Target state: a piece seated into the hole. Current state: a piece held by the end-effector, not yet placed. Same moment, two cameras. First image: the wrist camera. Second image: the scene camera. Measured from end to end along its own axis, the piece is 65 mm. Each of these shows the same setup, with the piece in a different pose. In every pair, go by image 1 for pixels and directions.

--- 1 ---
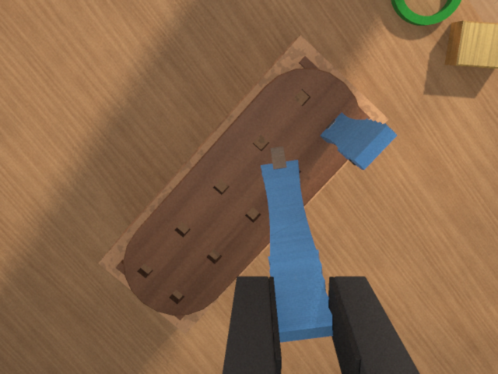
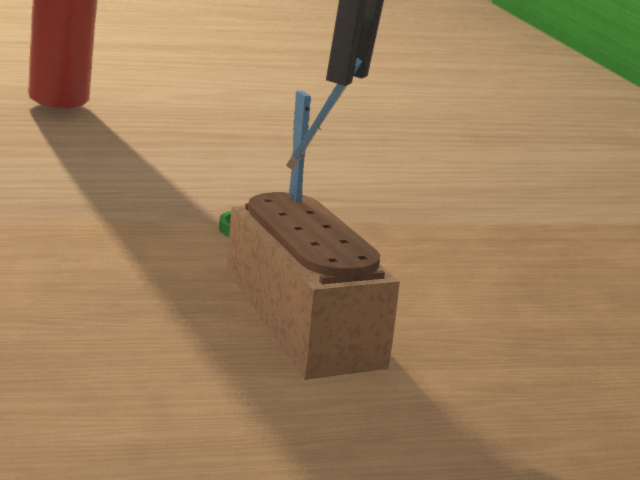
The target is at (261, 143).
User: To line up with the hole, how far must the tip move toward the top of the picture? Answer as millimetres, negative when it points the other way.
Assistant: 0.0

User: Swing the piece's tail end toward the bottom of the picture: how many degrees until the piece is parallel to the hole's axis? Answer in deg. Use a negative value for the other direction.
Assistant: -27

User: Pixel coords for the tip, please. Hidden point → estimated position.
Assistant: (277, 152)

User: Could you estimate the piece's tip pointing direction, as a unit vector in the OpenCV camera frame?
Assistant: [-0.04, -0.62, 0.78]

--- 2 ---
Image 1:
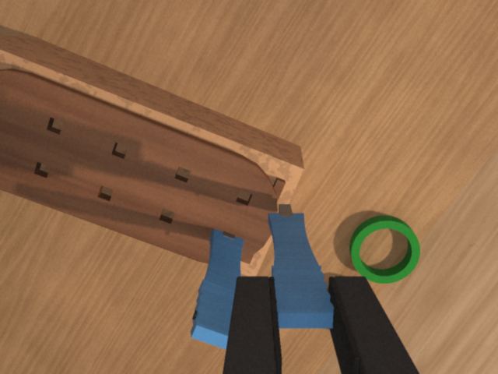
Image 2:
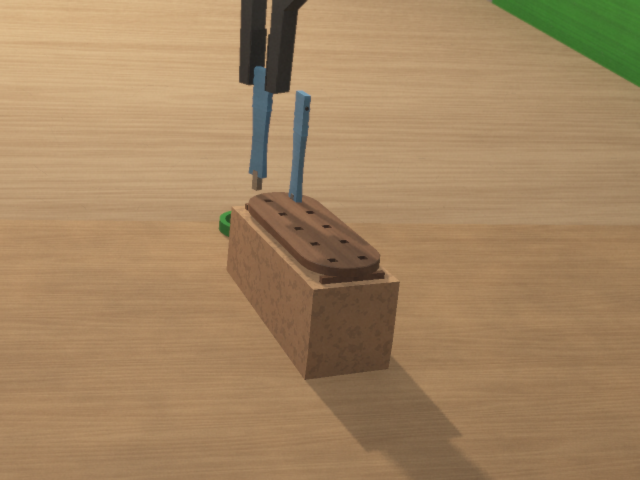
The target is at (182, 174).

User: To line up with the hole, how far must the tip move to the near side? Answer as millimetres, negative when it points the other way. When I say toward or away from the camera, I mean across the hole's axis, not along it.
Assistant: 8.1

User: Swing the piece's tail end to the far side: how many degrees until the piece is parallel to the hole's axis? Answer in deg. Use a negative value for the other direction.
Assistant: 0

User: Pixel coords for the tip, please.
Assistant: (284, 209)

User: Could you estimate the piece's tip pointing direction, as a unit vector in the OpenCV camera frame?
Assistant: [0.00, -0.30, 0.95]

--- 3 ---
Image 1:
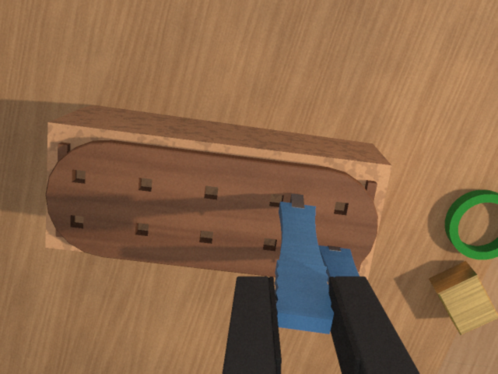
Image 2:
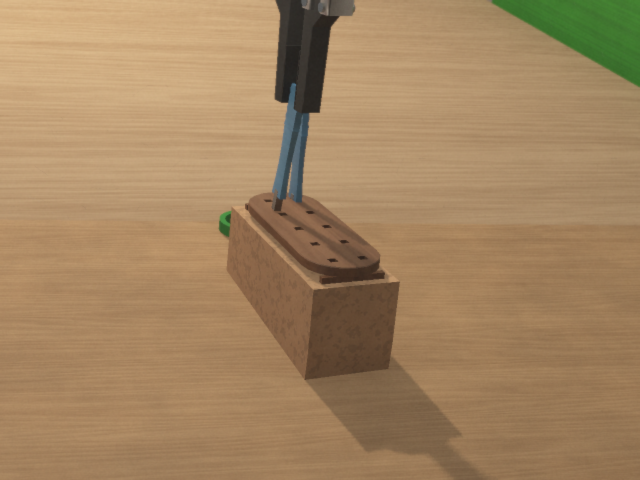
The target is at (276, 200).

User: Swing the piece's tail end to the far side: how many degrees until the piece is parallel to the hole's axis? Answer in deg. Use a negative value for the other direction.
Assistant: -4

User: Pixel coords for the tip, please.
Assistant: (296, 199)

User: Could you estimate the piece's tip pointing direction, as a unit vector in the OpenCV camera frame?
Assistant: [0.06, -0.36, 0.93]

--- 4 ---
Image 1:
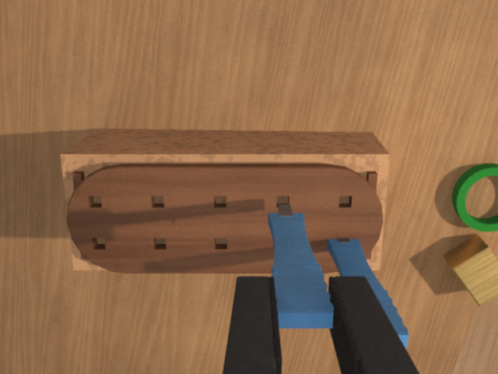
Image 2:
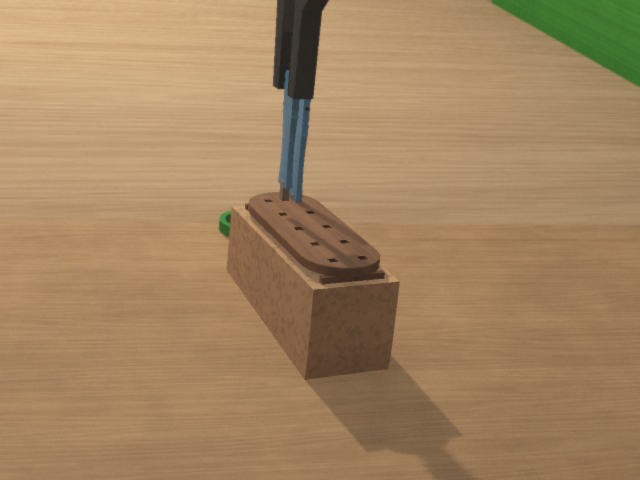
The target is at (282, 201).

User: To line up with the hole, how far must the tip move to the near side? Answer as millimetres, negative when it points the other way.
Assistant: 0.0

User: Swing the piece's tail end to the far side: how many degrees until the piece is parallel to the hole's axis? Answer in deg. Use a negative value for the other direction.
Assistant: 0

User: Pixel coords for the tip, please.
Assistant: (284, 209)

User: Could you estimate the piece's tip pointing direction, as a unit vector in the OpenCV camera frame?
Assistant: [0.00, -0.30, 0.95]
